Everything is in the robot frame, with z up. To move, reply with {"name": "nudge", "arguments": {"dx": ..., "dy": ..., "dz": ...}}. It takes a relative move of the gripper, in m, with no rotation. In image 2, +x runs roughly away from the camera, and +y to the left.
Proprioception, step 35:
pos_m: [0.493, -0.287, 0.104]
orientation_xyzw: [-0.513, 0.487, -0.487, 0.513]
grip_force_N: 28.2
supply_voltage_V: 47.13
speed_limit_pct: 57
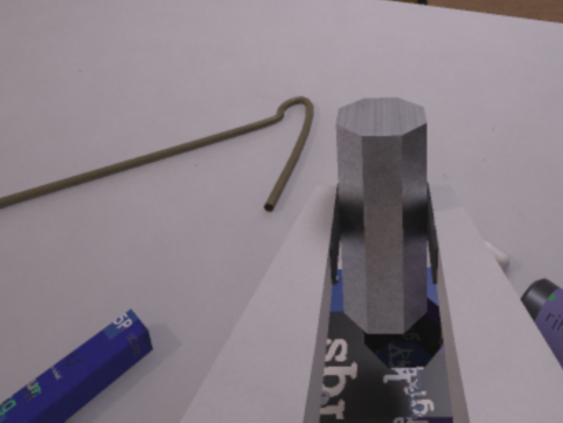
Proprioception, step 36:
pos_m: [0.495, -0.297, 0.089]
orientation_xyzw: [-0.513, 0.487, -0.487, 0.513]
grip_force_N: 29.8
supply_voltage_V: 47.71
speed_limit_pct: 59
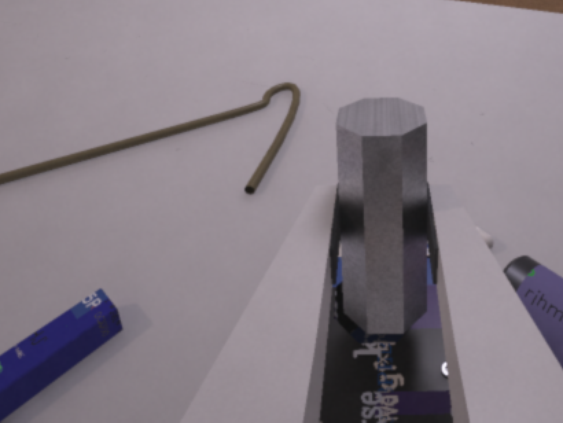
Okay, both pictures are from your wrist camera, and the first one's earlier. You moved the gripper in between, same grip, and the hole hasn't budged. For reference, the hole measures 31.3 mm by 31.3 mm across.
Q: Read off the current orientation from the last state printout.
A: [-0.513, 0.487, -0.487, 0.513]
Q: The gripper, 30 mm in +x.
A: {"name": "nudge", "arguments": {"dx": 0.030, "dy": 0.000, "dz": 0.000}}
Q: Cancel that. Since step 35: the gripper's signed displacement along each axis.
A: [0.002, -0.010, -0.015]
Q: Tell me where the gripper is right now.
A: [0.495, -0.297, 0.089]
